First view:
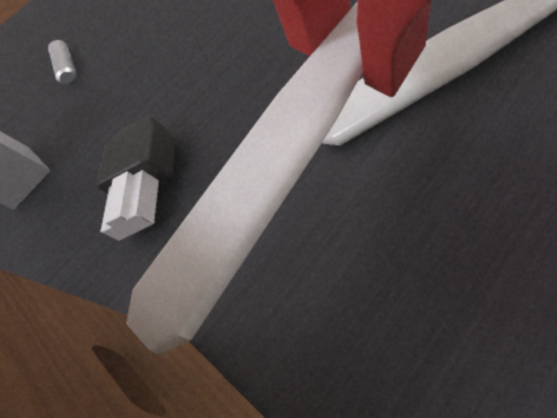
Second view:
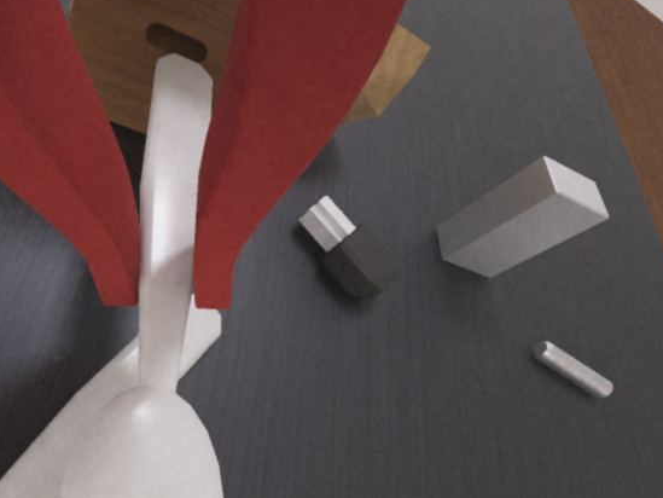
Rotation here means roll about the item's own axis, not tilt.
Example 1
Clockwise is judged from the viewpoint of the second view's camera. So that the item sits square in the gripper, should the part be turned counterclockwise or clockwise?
Counterclockwise
